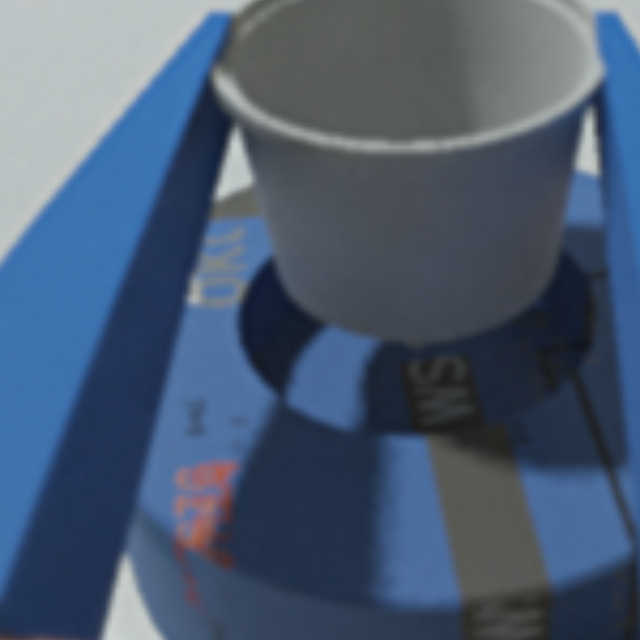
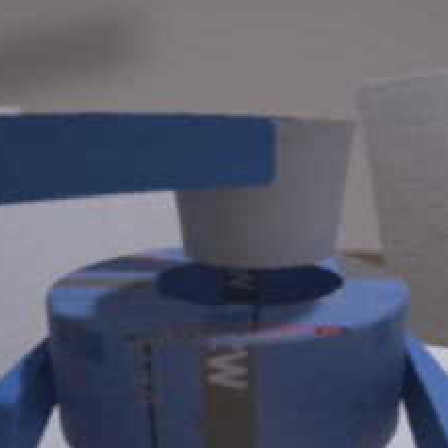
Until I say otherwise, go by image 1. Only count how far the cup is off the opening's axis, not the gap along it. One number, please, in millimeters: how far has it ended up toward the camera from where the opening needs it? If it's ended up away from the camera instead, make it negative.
-3 mm
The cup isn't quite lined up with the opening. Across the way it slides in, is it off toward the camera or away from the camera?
away
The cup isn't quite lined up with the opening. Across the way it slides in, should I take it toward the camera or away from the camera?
toward
